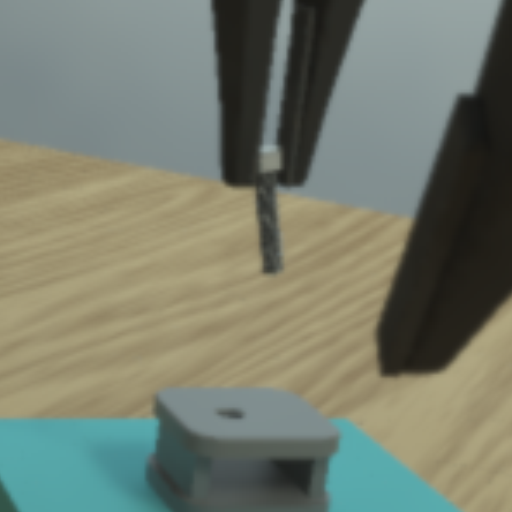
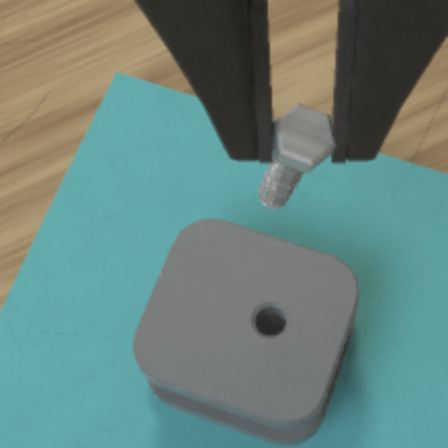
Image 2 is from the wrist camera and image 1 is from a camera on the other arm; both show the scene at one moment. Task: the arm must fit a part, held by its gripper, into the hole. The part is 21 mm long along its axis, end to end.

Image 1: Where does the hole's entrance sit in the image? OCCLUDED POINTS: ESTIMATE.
[230, 412]

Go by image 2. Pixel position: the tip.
[273, 194]

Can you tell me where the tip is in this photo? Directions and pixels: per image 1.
[273, 271]

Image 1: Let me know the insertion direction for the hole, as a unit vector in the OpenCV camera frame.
[-0.11, 0.96, 0.24]

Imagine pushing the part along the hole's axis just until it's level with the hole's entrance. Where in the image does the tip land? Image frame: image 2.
[277, 274]

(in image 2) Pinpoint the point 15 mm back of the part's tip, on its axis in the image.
[295, 152]

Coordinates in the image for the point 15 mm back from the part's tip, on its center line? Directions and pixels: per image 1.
[265, 186]

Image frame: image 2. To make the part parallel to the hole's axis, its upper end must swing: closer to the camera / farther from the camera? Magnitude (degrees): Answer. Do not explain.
8° farther

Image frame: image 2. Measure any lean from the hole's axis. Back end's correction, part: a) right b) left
b

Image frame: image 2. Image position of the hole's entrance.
[270, 320]

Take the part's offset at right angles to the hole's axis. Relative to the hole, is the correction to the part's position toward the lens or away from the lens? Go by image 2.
Toward the lens

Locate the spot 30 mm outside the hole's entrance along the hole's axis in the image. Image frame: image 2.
[263, 241]

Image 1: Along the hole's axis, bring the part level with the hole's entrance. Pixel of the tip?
[251, 426]

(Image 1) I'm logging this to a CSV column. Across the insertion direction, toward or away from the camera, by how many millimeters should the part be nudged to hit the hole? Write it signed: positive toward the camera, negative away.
-5.9

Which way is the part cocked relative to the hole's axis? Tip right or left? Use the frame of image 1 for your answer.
right
